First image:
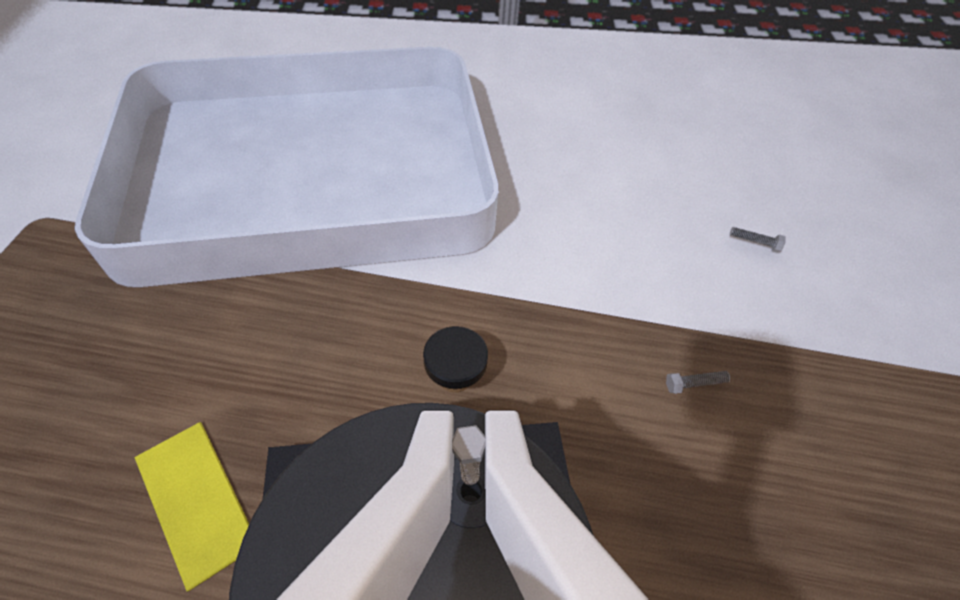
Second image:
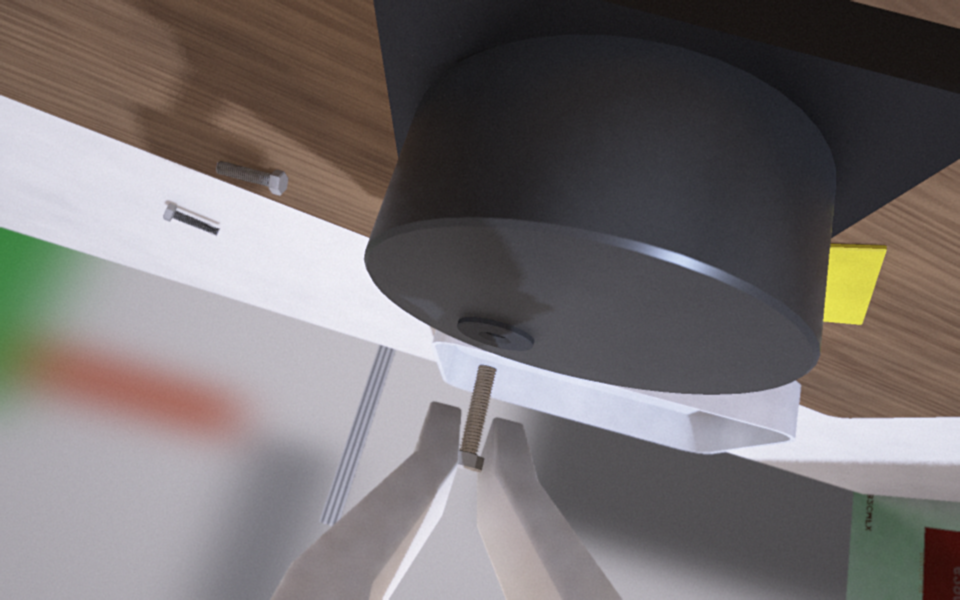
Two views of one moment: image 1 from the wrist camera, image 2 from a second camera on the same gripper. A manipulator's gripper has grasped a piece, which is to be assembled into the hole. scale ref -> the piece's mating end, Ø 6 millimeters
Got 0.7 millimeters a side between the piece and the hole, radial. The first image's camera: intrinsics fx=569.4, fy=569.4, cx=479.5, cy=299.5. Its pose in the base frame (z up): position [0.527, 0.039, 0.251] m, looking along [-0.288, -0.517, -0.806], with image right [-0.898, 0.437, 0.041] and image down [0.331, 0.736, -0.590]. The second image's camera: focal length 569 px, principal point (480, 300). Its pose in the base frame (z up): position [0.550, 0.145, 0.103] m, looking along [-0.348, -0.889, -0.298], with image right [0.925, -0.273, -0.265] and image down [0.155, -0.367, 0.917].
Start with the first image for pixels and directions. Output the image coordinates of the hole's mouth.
(471, 489)
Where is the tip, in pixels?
(470, 475)
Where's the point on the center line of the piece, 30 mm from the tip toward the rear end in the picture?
(468, 441)
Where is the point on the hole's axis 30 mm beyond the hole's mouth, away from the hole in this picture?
(474, 456)
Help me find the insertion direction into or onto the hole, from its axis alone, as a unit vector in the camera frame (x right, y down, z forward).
[-0.04, 0.59, 0.81]
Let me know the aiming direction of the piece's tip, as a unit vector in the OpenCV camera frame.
[0.00, 0.57, 0.82]
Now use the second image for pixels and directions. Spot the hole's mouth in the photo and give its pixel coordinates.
(494, 337)
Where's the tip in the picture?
(487, 367)
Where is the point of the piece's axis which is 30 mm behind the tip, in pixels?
(464, 468)
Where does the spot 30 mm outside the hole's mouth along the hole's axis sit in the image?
(467, 435)
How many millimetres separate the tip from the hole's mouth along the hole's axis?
9.0 mm
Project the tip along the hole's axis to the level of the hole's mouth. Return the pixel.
(495, 339)
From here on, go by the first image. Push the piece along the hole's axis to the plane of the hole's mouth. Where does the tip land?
(469, 485)
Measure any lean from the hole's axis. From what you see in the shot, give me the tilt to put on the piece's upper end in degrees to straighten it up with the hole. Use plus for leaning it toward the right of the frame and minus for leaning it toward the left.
2°
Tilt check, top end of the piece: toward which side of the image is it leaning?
Left
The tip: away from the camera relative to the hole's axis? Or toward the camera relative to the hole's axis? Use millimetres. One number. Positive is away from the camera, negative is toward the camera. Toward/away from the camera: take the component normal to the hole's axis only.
+1.4
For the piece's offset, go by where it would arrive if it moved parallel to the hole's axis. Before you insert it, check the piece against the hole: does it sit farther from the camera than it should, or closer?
Farther
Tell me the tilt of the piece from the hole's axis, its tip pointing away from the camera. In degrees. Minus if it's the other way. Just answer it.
+1
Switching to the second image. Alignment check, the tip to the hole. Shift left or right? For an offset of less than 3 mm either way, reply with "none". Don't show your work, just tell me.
none
